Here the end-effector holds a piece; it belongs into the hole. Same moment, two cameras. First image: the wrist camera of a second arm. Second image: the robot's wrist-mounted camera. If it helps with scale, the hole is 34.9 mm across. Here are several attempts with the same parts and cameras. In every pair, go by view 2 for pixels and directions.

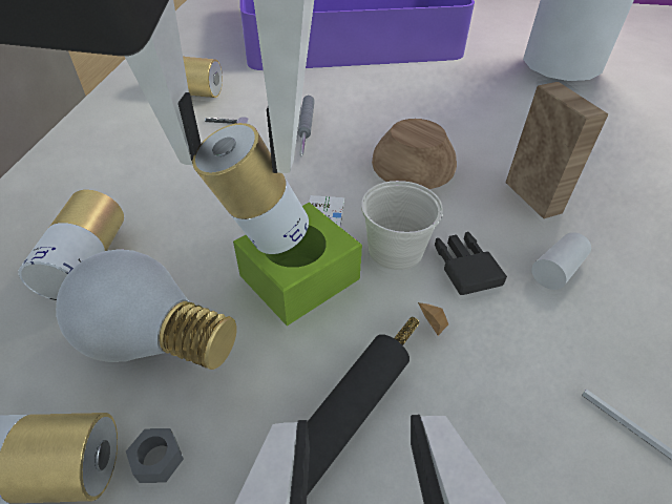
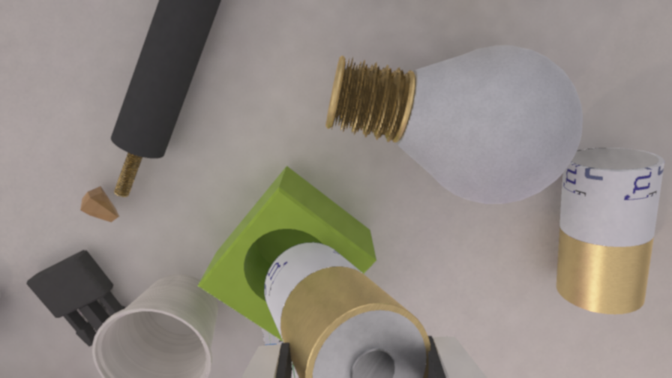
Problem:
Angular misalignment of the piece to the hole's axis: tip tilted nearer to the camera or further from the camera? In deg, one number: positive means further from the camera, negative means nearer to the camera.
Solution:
14

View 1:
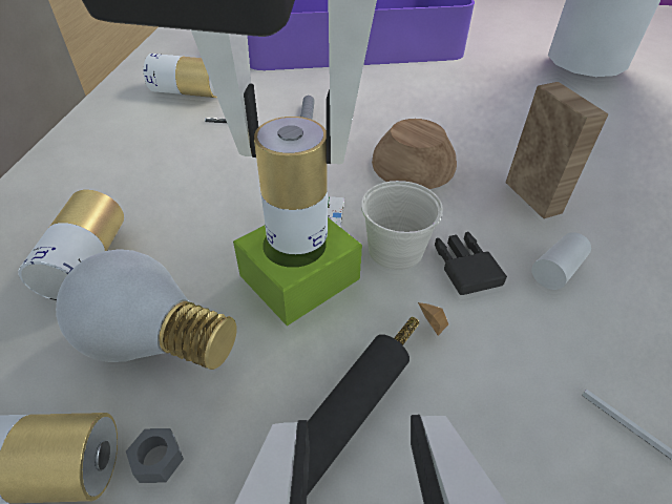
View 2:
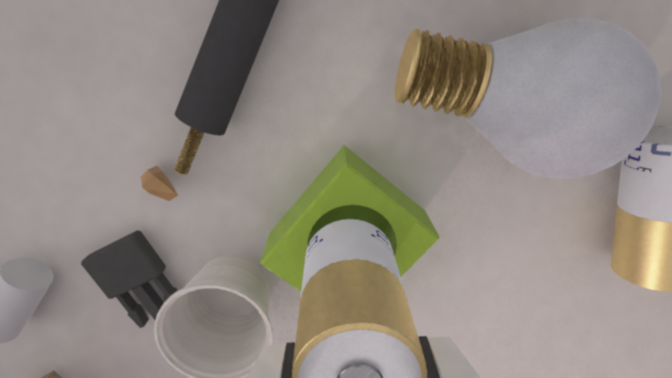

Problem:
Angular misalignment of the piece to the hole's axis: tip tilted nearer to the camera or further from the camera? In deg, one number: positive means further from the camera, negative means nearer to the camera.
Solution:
0

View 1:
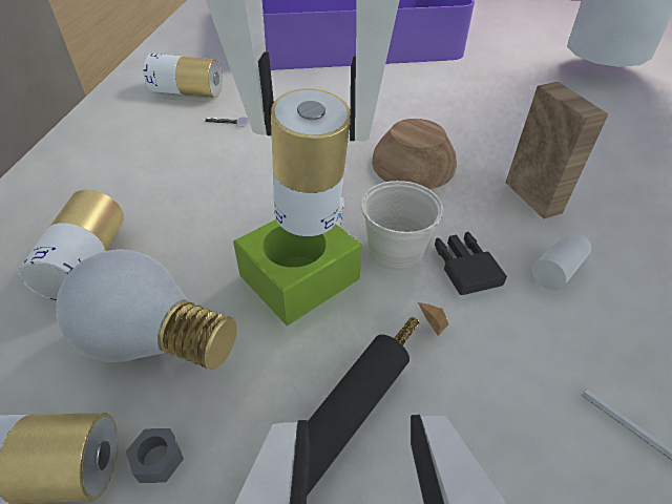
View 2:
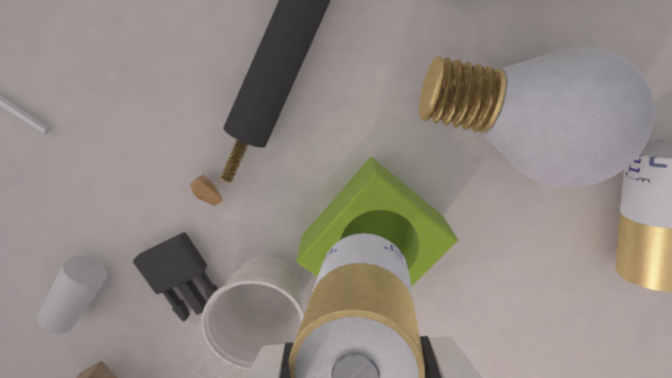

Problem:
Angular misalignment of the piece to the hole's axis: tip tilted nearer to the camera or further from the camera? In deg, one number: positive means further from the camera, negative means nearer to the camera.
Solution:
7

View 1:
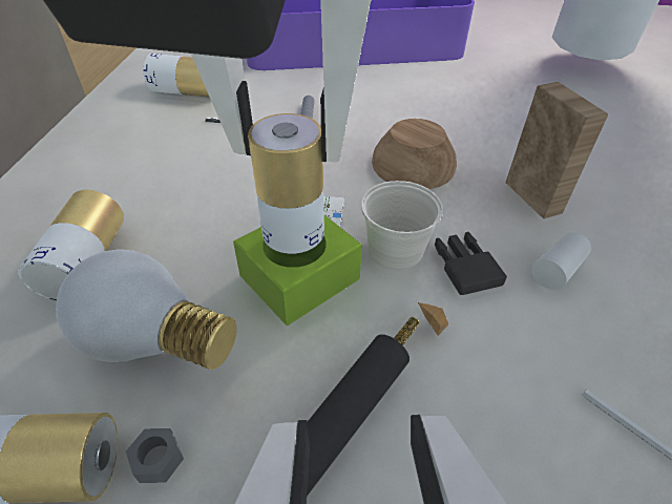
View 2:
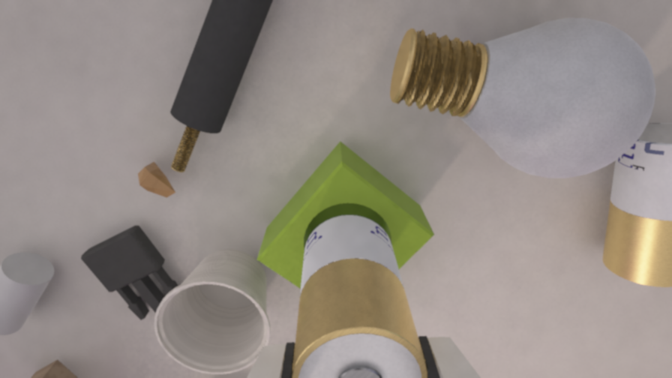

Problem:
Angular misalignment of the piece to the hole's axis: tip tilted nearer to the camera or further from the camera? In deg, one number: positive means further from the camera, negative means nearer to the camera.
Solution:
0
